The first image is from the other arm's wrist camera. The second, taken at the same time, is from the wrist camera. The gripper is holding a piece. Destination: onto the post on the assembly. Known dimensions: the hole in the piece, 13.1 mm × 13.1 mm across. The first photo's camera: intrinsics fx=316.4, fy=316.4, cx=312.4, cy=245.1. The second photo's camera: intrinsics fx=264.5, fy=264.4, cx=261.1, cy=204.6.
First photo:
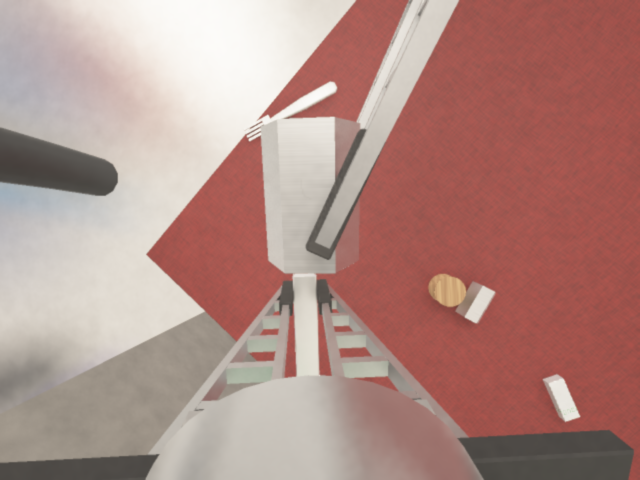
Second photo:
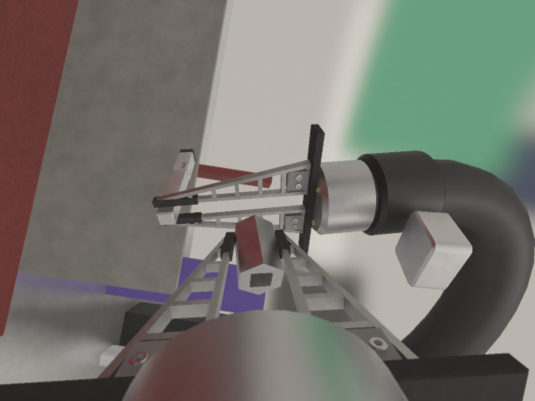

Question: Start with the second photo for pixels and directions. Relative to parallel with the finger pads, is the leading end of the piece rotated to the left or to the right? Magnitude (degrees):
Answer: Left, 5°
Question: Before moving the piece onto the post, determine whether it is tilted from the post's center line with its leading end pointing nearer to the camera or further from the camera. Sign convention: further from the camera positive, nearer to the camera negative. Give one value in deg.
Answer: 1
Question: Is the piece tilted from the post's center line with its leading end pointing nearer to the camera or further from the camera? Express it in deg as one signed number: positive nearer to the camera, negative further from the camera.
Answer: -1
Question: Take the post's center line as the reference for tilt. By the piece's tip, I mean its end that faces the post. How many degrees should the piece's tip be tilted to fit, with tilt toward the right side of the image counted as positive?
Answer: 5°
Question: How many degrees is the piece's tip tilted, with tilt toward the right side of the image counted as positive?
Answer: -5°
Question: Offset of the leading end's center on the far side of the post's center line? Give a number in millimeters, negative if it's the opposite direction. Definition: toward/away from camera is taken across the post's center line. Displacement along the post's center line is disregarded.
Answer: -19.7
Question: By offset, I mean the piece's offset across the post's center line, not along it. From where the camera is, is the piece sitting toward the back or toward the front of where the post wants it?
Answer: front
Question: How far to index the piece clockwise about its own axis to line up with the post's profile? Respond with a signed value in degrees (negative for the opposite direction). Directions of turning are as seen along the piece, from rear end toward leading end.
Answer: -6
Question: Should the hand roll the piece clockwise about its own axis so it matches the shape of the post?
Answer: No
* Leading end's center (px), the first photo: (313, 261)
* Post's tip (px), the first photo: (304, 271)
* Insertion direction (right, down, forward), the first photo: [0.03, 0.99, 0.15]
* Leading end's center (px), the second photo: (252, 230)
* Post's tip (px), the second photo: (165, 219)
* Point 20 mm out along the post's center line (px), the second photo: (159, 238)
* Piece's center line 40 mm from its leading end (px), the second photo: (260, 276)
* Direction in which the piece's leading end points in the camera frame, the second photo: [-0.14, -0.62, 0.77]
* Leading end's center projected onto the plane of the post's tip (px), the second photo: (252, 213)
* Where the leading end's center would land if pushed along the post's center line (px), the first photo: (314, 316)
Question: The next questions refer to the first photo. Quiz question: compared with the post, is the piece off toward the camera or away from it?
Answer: Toward it
